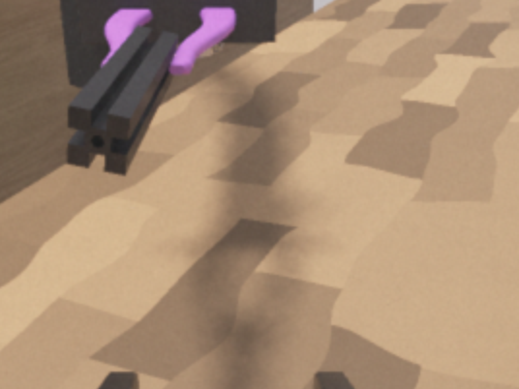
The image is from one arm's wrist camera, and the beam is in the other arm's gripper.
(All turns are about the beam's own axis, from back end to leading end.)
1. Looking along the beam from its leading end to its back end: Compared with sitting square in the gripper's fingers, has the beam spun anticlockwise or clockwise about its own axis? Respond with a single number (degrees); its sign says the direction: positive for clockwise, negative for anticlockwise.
+12
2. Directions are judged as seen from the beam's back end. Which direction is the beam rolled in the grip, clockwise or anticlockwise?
anticlockwise
